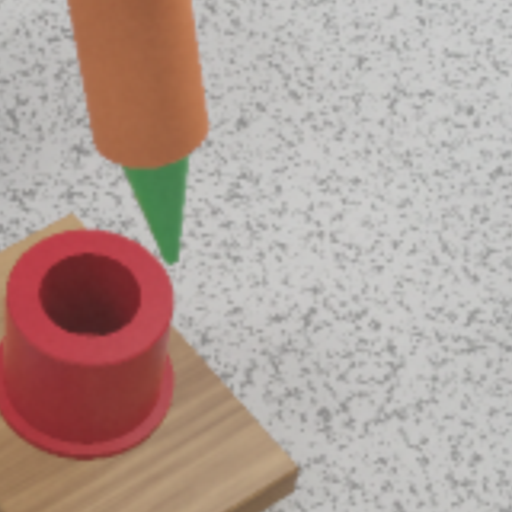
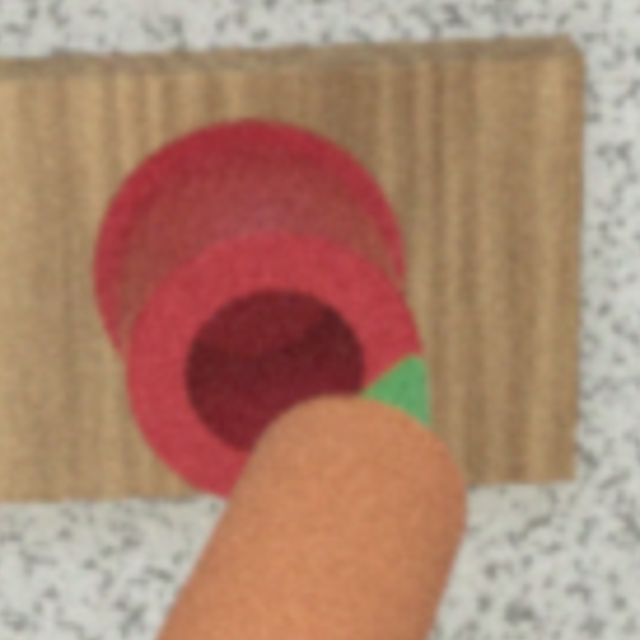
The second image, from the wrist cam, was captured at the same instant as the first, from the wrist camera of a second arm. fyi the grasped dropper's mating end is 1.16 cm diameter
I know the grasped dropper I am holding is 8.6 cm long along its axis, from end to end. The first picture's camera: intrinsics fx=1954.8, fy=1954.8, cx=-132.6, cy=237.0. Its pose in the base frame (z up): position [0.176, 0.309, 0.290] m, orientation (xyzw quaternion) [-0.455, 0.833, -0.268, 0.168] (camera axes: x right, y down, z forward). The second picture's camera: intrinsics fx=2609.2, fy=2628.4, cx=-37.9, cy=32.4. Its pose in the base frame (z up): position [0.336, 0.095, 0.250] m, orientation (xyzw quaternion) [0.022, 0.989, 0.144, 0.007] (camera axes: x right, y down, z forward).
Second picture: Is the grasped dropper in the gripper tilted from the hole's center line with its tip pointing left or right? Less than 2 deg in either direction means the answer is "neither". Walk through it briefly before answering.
Tip at (413, 368)
30 mm back along its center line: (339, 538)
If it were straight, that would be at (479, 539)
The difference has a component of 132.4 px left
At about 13.88 px/mm, that's 132.4 / 13.88 = 9.5 mm
Its back end leans asin(9.5 / 30) = 18° that way, so its tip points right
Final answer: Right
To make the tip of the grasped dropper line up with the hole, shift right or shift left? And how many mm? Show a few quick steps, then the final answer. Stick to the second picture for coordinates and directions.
Tip at (413, 368), hole at (274, 373)
Gap along the axis ≈ 15.4 mm
Pushed straight in, it lands at (386, 297)
Its miss has a component of 129.1 px right
Scale that way ≈ 11.27 px/mm
Offset = 129.1 / 11.27 = 11.5 mm
Final answer: Left, 11.5 mm
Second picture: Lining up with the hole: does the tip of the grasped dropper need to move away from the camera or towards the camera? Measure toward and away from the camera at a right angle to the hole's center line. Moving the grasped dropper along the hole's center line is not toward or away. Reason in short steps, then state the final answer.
The second picture: tip at (413, 368), hole at (274, 373)
The first picture: tip at (171, 260), hole at (90, 294)
Let g be the gap along the axis, d the offset away from the second picture's camera, and s the offset to the right in the second picture
s ≈ 11.5 mm
In the second picture it looks 2.4 mm out along the axis: 0.42 g + 0.91 d - 0.05 s = 2.4
In the first picture it looks 6.4 mm out along the axis: 0.58 g - 0.68 d - 0.45 s = 6.4
Solving: g = 15.4 mm, d = -3.9 mm
Final answer: Away
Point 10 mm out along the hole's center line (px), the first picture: (93, 257)
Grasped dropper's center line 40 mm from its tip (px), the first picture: (135, 37)
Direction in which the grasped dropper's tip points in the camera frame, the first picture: [0.22, 0.78, 0.59]
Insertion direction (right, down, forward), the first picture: [0.04, 0.60, 0.80]
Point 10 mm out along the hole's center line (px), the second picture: (287, 421)
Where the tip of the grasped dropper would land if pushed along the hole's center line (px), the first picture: (162, 317)
